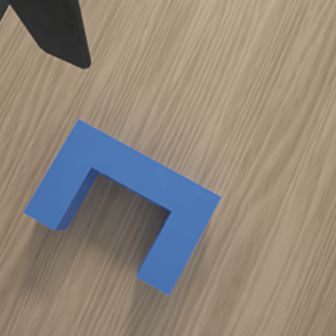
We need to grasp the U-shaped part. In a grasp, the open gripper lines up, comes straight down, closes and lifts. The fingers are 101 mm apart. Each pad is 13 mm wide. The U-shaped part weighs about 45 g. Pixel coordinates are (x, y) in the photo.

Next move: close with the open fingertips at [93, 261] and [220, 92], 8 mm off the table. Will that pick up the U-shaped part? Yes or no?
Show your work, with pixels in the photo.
Way in: clear.
The fingers overlap it by 15 mm from their tips.
Width at the pads: 17 mm
Once gripped, the pads press on it head-on.
Weight: about 45 g
Center of mass: [129, 196], 12 mm horizontally from the middle of where it's gripped
The pads can hold that.
Answer: Yes
